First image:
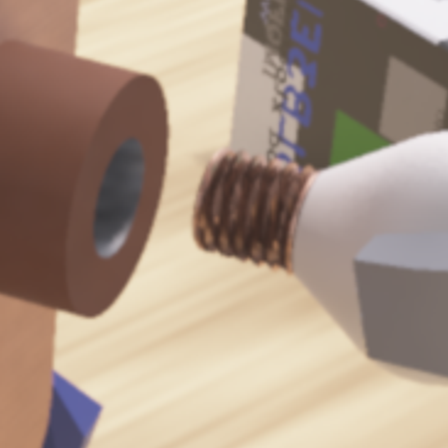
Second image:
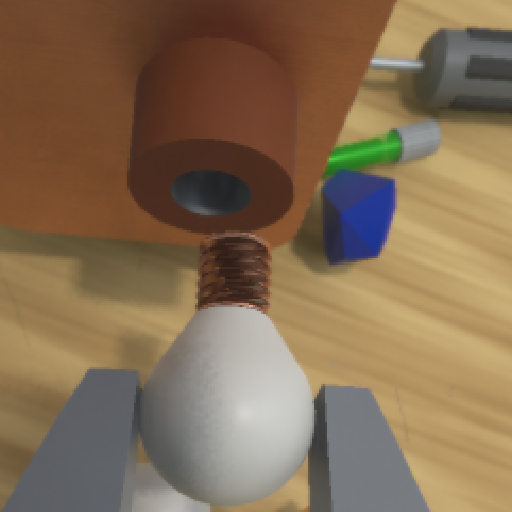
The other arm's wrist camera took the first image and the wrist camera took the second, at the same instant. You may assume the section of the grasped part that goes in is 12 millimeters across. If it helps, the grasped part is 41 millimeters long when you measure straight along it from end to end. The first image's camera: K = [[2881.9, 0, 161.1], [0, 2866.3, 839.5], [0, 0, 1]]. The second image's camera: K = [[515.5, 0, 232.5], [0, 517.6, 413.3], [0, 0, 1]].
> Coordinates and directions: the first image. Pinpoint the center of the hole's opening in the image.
(119, 197)
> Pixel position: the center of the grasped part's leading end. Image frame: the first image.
(211, 198)
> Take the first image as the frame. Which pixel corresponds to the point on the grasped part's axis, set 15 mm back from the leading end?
(338, 232)
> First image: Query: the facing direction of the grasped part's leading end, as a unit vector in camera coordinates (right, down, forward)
[-0.92, -0.30, 0.26]
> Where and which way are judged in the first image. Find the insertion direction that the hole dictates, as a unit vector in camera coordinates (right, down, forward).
[-0.91, -0.31, 0.27]
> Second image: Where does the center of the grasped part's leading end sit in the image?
(235, 247)
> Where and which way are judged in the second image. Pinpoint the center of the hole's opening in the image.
(211, 194)
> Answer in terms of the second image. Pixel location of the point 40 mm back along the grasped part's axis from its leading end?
(222, 499)
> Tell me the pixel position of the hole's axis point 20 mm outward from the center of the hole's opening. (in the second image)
(203, 311)
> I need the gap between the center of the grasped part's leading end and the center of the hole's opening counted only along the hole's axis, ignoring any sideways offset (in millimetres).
9.1 mm
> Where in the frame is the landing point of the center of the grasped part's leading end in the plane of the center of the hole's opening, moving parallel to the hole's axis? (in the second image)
(238, 195)
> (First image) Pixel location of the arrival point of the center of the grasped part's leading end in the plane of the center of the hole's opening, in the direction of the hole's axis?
(136, 177)
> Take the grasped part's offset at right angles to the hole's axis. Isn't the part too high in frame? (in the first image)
Yes
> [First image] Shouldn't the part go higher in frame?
No
